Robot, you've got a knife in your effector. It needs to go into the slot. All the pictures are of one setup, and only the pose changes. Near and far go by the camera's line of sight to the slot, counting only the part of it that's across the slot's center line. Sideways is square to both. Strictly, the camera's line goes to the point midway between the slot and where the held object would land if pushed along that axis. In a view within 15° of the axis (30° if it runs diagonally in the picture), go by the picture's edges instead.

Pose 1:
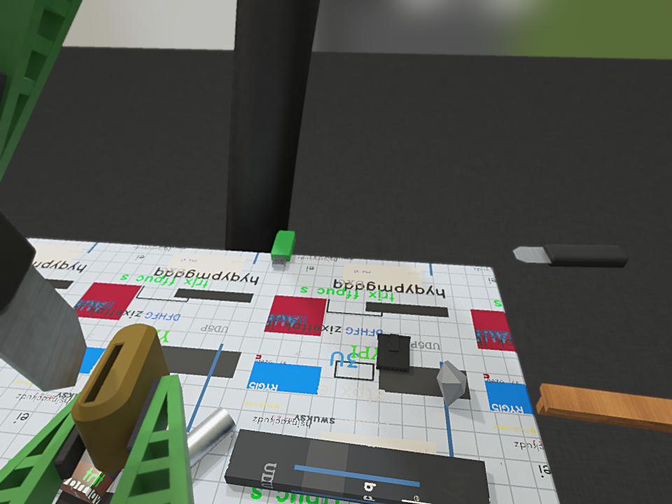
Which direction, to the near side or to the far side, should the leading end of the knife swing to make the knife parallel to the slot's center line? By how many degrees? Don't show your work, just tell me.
near side, 13°

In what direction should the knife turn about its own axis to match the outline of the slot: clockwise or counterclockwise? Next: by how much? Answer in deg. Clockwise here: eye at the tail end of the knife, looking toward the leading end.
counterclockwise, 1°

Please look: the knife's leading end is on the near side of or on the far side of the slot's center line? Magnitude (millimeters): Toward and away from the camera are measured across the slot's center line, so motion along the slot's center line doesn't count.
near side, 2.2 mm

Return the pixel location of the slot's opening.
[105, 369]

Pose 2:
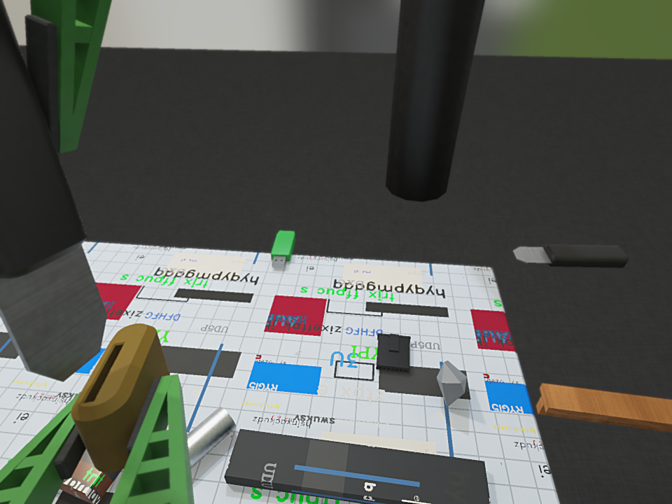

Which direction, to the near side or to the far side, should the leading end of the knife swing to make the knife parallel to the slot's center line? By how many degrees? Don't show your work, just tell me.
0°

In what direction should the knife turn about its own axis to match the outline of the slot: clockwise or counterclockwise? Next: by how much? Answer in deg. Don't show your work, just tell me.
counterclockwise, 24°

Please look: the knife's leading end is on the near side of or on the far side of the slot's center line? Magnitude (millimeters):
near side, 4.1 mm

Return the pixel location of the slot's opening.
[105, 369]

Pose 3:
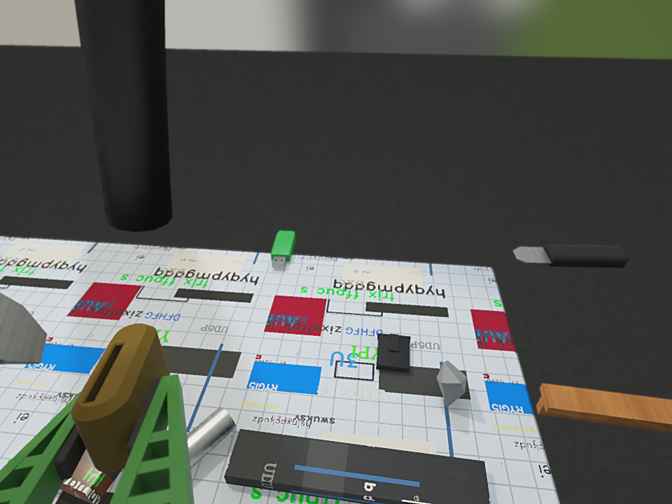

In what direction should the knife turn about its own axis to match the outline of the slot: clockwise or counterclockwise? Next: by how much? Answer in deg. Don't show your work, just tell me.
clockwise, 14°

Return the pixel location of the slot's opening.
[105, 369]
